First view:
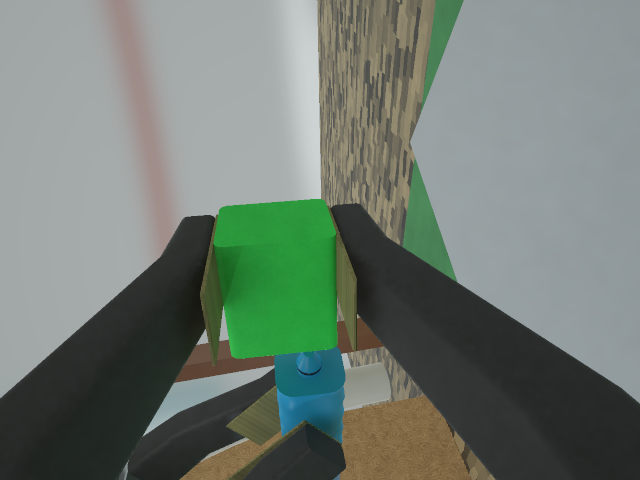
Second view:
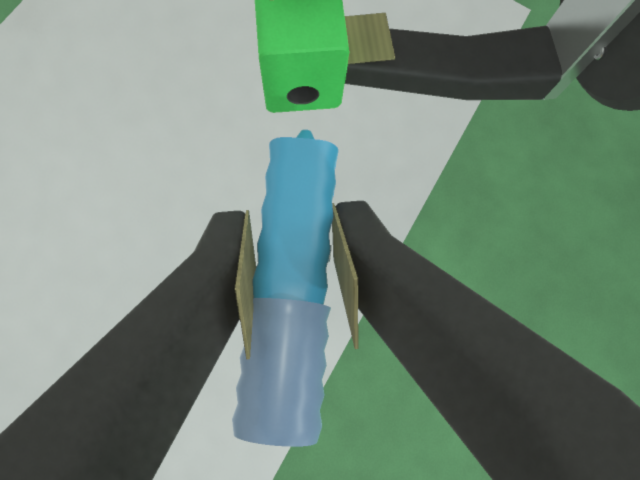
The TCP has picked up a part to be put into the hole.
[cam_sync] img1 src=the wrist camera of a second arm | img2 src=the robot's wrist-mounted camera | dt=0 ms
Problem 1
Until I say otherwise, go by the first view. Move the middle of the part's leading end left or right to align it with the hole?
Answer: Left
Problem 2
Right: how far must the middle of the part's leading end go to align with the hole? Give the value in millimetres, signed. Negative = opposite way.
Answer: -1
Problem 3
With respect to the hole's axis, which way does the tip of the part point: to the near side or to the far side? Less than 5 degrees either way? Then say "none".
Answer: Near side
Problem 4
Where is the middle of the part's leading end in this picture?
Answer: (308, 352)
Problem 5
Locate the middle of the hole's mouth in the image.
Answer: (301, 324)
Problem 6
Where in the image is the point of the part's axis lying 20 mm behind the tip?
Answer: (310, 393)
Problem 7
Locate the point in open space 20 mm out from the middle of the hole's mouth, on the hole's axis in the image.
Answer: (305, 379)
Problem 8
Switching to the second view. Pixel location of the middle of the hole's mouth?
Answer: (303, 95)
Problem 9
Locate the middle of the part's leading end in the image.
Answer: (306, 132)
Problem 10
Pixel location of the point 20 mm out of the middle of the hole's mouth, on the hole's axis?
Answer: (309, 163)
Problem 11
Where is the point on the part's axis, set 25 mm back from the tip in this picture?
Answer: (297, 220)
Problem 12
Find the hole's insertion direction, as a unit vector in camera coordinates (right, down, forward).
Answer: [-0.09, -0.96, 0.26]
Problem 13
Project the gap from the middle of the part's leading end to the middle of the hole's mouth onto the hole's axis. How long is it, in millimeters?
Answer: 10 mm
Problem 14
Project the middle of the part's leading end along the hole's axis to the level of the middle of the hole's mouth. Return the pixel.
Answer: (302, 98)
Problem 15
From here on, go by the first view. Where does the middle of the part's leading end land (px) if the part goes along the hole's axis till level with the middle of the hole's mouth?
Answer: (307, 323)
